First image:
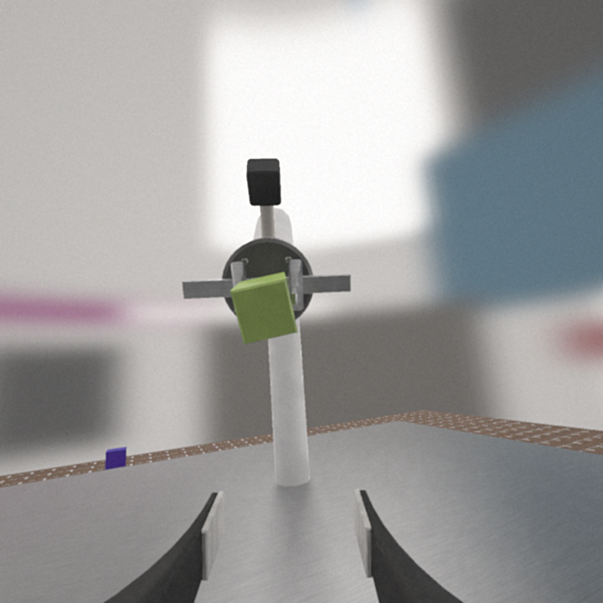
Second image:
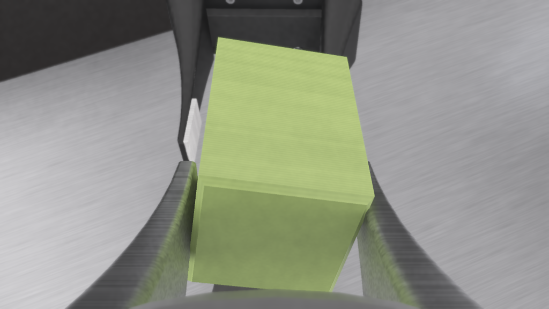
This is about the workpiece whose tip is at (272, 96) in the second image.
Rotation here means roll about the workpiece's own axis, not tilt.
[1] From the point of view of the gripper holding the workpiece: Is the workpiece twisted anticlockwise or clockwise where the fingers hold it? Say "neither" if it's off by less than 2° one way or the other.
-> Clockwise
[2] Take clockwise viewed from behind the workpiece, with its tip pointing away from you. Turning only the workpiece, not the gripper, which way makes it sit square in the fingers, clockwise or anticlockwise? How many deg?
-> Anticlockwise, 10°
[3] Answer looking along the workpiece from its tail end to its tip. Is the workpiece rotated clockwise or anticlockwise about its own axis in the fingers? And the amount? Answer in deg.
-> Clockwise, 10°
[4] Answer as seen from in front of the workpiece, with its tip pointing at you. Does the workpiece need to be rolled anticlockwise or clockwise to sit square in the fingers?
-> Clockwise
